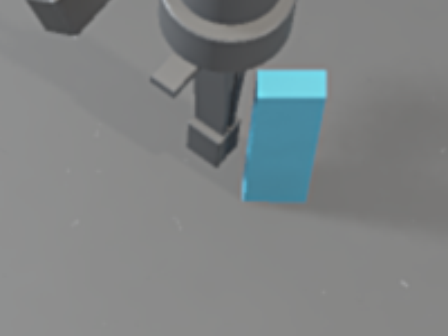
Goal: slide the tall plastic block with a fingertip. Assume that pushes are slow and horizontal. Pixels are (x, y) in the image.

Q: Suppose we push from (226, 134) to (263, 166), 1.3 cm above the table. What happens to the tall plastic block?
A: It slides, and turns counterclockwise by about 25° (seen from above).
